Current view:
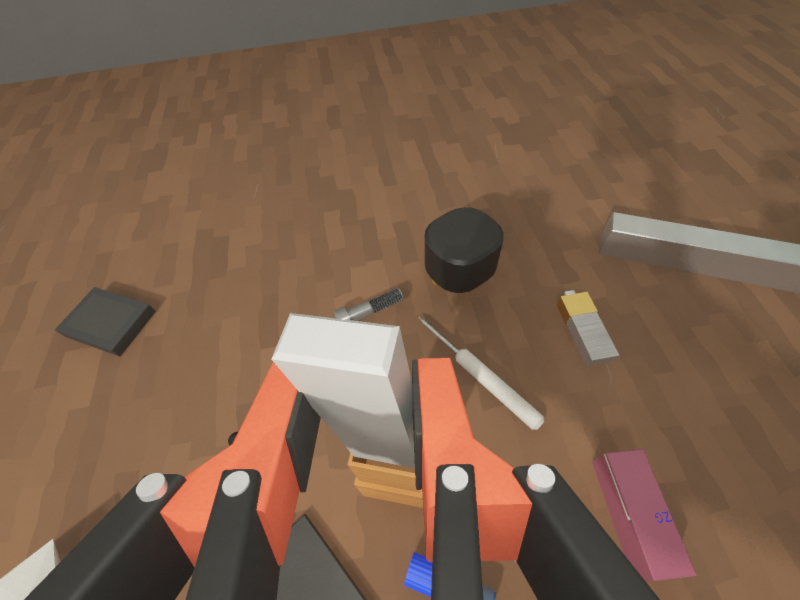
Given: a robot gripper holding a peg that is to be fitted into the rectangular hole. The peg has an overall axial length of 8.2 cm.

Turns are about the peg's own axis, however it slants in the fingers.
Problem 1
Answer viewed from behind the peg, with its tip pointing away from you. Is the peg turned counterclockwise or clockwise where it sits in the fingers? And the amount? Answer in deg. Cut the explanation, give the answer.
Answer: Clockwise, 13 degrees
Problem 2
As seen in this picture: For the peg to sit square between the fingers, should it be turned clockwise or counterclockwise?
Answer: Counterclockwise
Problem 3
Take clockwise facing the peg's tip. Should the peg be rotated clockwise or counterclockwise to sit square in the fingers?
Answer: Clockwise
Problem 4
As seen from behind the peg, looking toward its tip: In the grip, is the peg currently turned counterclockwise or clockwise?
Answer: Clockwise
